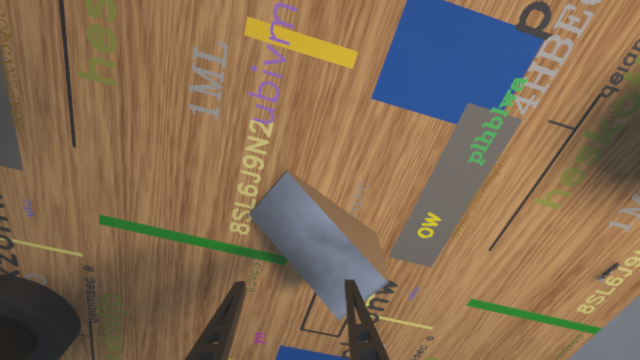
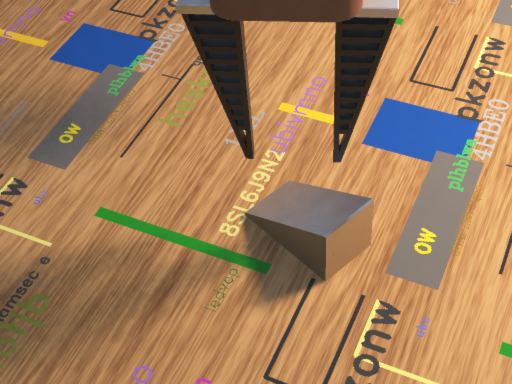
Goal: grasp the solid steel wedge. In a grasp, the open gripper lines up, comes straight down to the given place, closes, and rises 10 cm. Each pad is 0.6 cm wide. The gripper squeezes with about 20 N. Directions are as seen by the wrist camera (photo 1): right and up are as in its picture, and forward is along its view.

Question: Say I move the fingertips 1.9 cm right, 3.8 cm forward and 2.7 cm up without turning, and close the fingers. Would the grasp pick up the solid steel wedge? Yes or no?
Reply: No

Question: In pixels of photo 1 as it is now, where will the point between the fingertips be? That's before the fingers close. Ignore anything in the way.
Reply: (330, 220)

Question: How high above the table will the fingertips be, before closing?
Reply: 1.6 cm
